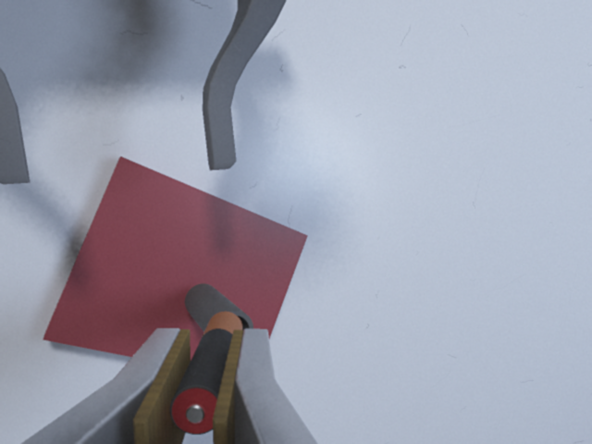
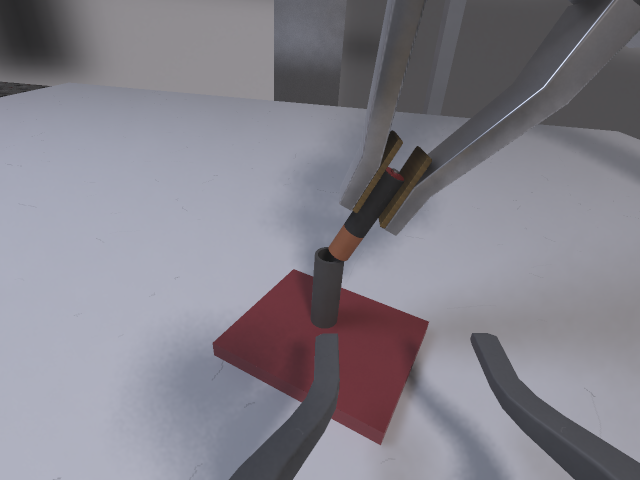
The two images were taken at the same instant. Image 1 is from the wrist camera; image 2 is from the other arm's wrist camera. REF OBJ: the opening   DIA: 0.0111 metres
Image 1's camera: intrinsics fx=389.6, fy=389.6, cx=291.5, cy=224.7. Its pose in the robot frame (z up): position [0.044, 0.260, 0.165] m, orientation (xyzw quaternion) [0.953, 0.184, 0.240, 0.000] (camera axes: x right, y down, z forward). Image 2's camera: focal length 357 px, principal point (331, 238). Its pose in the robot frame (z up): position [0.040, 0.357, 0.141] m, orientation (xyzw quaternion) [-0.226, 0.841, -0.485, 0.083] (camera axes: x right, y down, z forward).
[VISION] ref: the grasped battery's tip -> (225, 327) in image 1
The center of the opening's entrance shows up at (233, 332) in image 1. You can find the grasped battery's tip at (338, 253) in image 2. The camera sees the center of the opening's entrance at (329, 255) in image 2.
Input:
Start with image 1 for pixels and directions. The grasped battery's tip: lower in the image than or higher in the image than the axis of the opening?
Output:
higher

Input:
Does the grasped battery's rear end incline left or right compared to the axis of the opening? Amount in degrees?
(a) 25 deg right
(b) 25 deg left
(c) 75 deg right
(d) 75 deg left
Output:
b

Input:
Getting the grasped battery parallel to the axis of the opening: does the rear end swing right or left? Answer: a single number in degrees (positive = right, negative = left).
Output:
25

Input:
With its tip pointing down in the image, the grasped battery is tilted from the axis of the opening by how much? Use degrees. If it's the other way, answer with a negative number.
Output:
-1

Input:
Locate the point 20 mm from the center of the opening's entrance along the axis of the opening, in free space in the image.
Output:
(256, 356)

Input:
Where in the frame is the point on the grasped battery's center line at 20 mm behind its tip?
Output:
(215, 356)

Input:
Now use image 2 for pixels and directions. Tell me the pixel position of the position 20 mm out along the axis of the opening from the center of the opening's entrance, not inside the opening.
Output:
(333, 217)

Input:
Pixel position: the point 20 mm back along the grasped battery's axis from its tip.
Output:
(361, 219)

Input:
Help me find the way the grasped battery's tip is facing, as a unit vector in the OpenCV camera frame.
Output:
[-0.49, 0.74, 0.46]

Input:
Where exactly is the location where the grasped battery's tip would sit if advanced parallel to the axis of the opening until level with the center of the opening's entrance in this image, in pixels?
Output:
(337, 260)

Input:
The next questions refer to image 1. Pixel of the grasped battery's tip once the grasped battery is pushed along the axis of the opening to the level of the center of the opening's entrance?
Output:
(221, 323)

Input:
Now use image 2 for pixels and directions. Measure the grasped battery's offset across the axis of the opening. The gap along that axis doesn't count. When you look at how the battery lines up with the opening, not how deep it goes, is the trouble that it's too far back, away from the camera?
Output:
No

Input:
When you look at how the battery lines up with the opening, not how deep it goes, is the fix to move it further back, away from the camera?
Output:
Yes

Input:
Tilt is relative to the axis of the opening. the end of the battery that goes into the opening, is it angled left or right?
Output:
left
